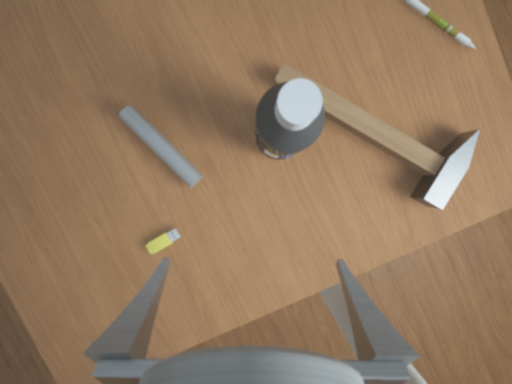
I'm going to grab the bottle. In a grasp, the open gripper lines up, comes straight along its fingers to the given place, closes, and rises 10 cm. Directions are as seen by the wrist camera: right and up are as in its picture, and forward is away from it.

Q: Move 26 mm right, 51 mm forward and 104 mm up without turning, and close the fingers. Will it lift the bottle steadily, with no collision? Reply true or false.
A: true

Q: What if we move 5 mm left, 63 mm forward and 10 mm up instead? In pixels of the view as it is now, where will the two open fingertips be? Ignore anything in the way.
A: (191, 225) and (304, 226)

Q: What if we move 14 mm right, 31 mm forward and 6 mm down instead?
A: (206, 255) and (342, 256)

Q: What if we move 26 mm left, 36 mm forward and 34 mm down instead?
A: (152, 292) and (283, 293)

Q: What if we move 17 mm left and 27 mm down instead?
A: (139, 306) and (306, 308)

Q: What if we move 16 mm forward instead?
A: (179, 252) and (327, 254)

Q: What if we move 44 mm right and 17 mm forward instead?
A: (247, 252) and (395, 253)

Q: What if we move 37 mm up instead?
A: (170, 194) and (336, 196)
